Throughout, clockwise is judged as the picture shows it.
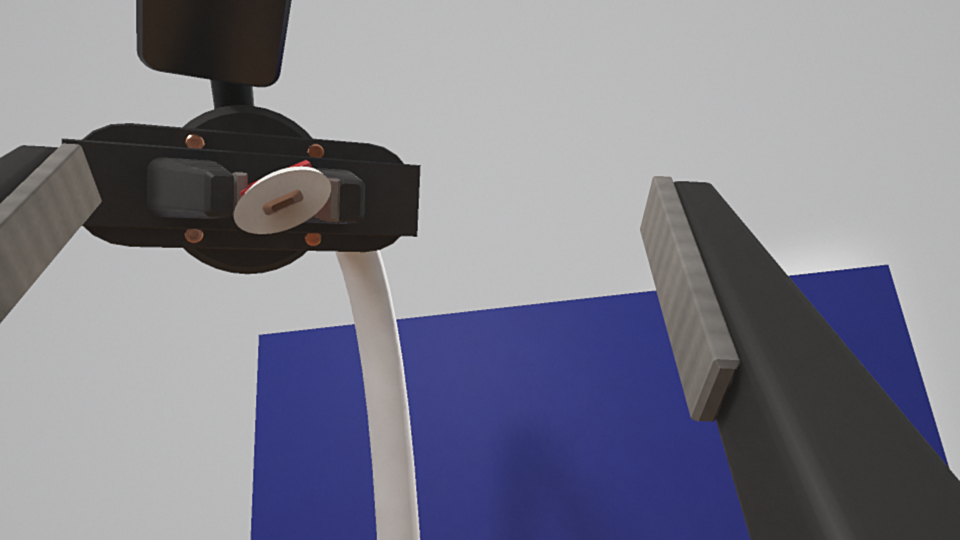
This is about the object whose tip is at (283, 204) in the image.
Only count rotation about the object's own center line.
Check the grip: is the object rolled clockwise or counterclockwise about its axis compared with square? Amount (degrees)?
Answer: Counterclockwise, 28 deg

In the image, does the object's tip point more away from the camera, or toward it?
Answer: Toward

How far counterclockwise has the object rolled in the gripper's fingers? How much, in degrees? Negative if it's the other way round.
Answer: 28
